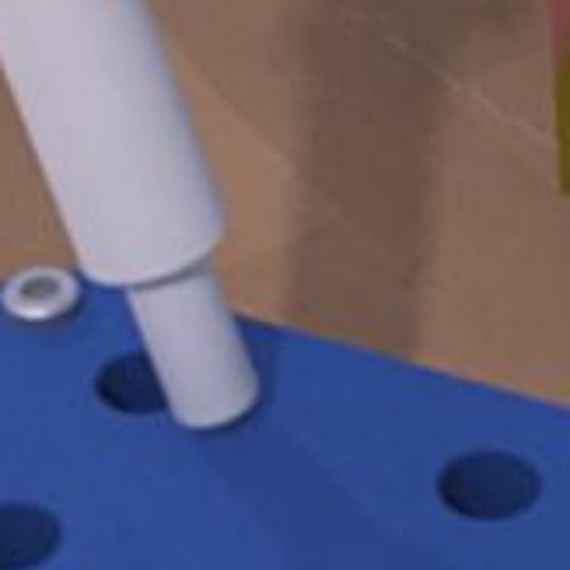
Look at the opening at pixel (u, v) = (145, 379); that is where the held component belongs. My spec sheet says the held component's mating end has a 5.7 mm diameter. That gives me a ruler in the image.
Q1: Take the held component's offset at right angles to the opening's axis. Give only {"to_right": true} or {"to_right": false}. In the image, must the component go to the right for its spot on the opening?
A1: {"to_right": false}
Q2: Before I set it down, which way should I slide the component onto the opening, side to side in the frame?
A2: Left
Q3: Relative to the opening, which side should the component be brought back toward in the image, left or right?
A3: Left
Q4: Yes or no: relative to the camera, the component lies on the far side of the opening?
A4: No
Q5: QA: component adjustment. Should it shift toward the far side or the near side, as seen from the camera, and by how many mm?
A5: Far side, 5 mm
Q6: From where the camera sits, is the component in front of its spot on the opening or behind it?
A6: in front
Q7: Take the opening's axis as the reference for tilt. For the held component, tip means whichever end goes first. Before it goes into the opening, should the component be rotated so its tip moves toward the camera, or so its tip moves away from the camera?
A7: It should be rotated so its tip moves away from the camera.
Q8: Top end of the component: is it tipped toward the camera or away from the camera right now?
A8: away
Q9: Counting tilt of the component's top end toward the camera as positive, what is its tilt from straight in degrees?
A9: -8°
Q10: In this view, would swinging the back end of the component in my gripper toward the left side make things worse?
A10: Yes
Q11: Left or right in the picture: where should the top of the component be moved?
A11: Right
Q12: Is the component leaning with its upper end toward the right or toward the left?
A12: Its upper end is leaning toward the left.
